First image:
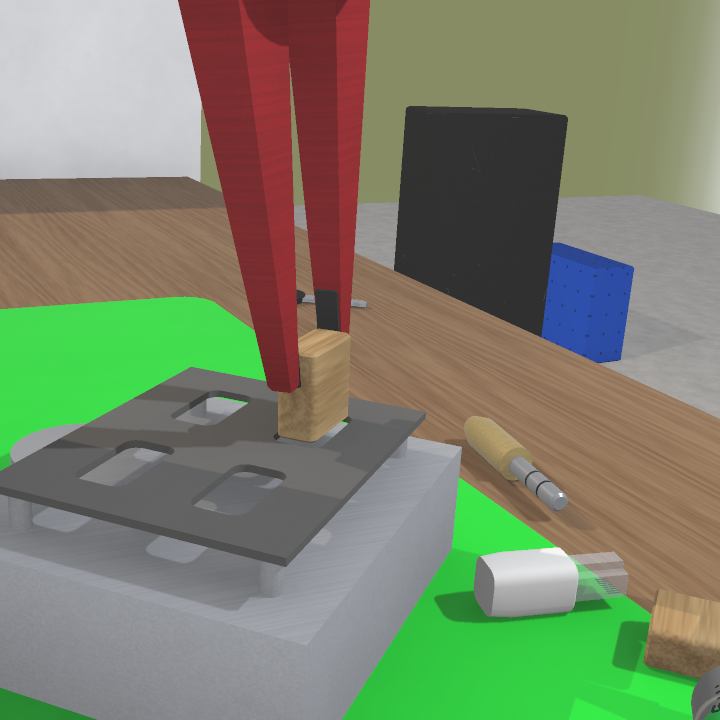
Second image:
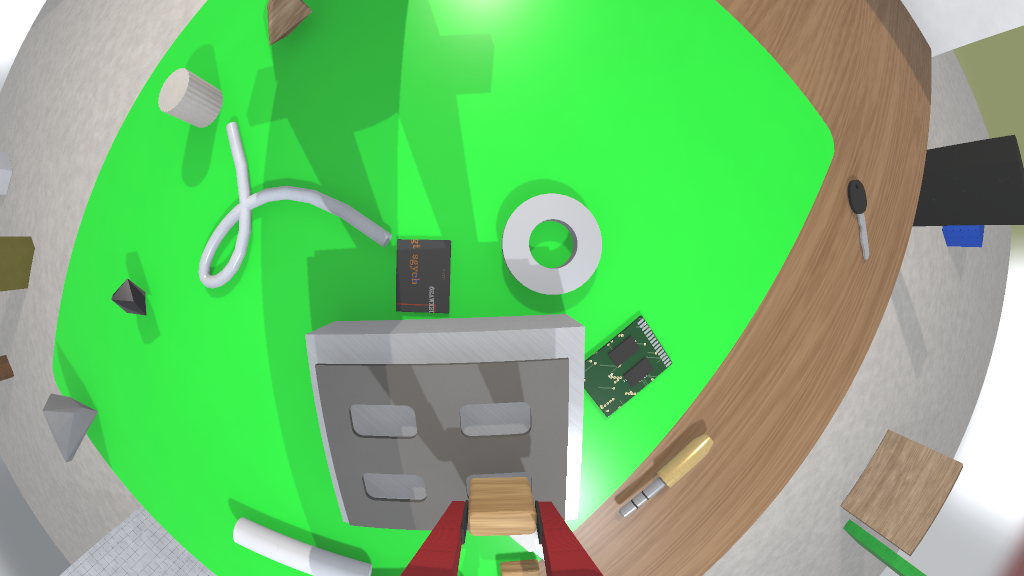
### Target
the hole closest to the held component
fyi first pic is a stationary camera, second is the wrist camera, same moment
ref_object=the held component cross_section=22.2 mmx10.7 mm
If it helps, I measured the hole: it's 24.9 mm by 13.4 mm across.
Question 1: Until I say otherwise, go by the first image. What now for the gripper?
Twist the held component 2 degrees counterclockwise, as seen from its tail end. Then push it straight in.
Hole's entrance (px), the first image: [313, 427]
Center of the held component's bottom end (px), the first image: [313, 426]
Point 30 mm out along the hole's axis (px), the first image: [319, 314]
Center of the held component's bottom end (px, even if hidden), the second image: [499, 488]
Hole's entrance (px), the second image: [499, 487]
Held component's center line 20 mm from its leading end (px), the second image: [502, 519]
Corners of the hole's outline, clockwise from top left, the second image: [464, 474], [531, 471], [532, 498], [467, 502]
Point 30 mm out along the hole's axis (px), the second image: [504, 539]
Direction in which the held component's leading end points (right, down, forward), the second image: [-0.08, -0.05, 1.00]
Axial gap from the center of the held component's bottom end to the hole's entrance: 0.3 mm
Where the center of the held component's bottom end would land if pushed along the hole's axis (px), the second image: [499, 487]
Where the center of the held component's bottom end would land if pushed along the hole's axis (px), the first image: [313, 427]
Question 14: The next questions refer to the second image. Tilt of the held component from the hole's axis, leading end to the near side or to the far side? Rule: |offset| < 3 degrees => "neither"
neither
